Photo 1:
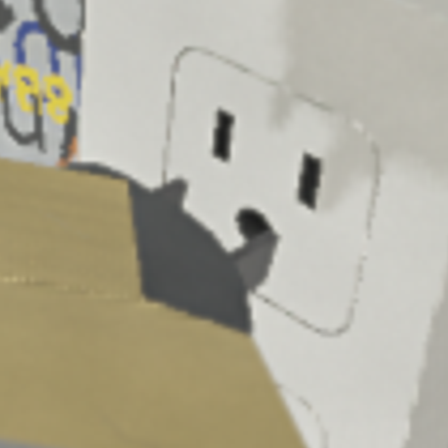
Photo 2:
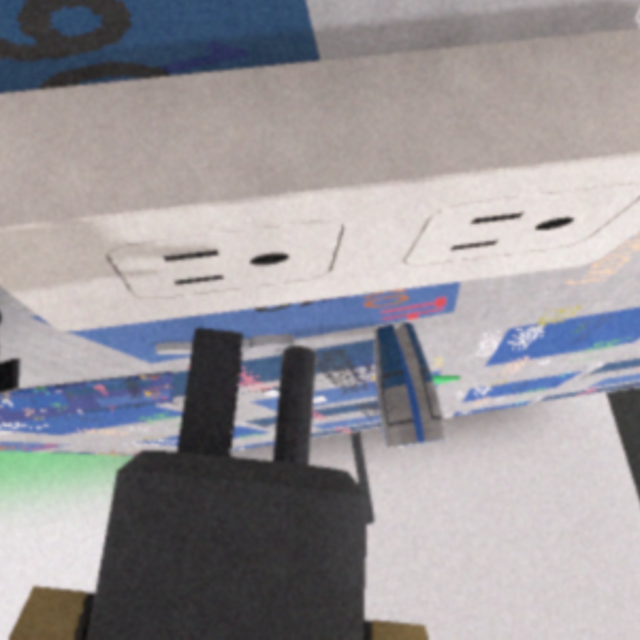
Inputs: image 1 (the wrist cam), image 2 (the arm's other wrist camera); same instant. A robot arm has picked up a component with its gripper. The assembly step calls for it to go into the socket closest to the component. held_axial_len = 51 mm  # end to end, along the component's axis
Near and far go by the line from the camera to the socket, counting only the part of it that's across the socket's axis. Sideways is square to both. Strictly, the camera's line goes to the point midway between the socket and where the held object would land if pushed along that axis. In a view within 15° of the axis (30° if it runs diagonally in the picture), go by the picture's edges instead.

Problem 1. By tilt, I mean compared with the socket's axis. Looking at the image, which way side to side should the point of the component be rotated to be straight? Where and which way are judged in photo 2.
Left
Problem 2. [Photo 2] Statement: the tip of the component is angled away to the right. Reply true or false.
true
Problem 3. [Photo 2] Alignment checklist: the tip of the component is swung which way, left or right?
right
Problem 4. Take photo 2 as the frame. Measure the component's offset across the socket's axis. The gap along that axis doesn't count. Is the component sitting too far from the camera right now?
No
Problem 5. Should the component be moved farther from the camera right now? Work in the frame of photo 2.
Yes
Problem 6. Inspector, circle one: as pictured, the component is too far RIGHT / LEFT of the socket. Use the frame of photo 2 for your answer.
Right
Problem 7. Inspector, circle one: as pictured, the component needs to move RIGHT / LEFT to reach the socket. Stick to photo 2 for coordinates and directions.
Left
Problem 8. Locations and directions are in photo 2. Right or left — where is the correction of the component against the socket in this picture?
Left
